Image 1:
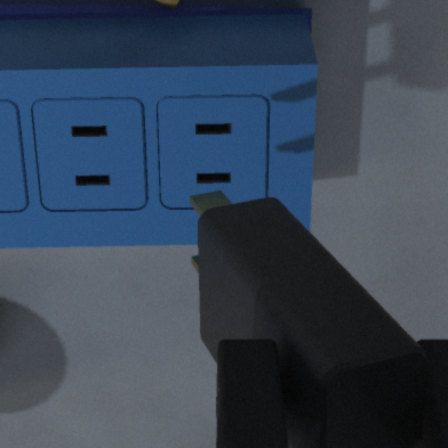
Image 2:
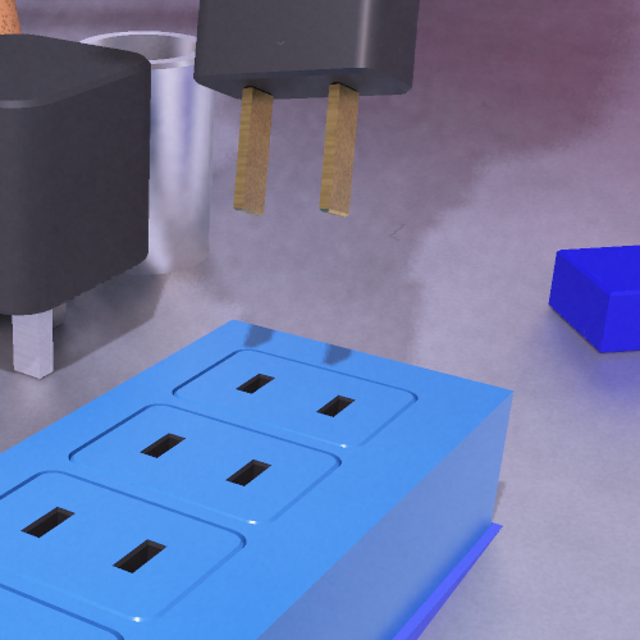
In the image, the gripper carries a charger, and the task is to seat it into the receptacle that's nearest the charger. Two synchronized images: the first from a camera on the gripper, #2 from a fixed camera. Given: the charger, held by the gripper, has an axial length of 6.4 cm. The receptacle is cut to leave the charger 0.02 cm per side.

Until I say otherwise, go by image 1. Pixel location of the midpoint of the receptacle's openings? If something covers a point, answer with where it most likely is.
(213,153)
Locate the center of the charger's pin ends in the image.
(205,226)
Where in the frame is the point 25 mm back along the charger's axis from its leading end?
(258,293)
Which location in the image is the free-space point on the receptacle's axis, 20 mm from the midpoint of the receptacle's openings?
(216,212)
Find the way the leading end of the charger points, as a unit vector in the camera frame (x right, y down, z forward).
[-0.33, -0.27, 0.91]
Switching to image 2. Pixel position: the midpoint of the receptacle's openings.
(295,394)
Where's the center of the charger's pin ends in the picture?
(290,213)
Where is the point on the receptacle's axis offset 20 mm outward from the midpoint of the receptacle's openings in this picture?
(308,262)
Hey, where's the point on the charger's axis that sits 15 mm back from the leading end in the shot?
(299,103)
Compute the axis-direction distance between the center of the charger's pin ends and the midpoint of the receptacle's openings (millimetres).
27.0
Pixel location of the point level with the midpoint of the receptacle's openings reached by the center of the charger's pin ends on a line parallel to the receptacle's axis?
(272,395)
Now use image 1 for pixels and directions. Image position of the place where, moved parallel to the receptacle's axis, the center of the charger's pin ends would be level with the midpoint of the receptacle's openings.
(202,144)
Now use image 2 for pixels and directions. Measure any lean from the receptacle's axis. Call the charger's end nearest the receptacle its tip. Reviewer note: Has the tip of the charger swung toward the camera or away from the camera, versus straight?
The tip has swung 22° toward the camera.
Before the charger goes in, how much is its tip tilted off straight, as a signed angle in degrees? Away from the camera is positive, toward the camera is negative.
-22°
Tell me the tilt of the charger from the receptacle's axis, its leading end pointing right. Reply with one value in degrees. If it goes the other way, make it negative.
+1
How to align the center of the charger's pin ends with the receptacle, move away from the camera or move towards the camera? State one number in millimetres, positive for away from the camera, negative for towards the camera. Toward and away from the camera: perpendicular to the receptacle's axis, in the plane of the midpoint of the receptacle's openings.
+1.2
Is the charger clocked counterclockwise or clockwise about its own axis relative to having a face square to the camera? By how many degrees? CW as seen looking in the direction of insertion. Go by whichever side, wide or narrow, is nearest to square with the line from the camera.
26° clockwise
